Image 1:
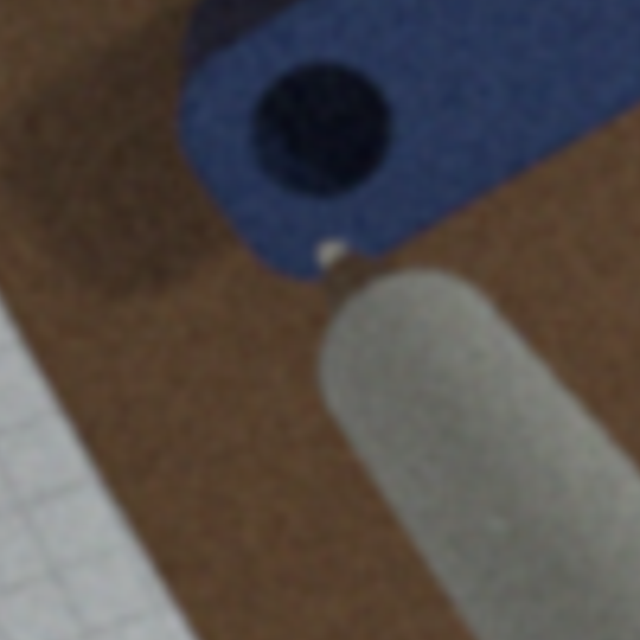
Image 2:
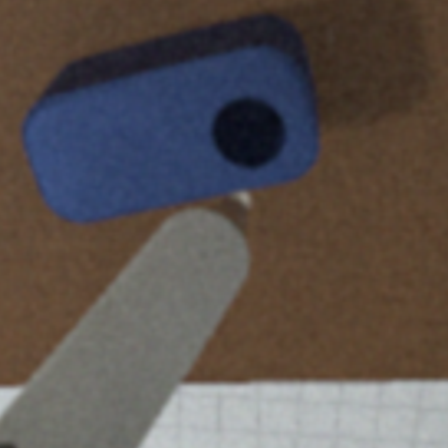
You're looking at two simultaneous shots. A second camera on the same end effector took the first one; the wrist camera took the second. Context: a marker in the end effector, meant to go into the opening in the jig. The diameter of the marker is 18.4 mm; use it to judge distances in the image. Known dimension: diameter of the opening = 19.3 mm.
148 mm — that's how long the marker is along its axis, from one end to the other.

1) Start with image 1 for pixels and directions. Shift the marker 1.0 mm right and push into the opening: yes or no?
No. Tilt the marker's rear end 12° left, pivoting on its leading end. Then make that move, and push it straight in.
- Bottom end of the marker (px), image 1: [328, 250]
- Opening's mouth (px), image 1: [321, 131]
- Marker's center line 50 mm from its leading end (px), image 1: [467, 434]
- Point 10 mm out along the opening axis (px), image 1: [324, 156]
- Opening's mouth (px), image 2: [248, 133]
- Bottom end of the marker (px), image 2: [244, 195]
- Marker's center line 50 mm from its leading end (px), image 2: [172, 295]
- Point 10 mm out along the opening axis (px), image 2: [246, 146]
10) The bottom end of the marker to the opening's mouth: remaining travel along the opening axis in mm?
Can't tell exactly at this size: roughly 24 to 51 mm. A closer look would settle it.
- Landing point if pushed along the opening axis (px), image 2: [252, 133]
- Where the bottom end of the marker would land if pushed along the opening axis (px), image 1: [313, 132]
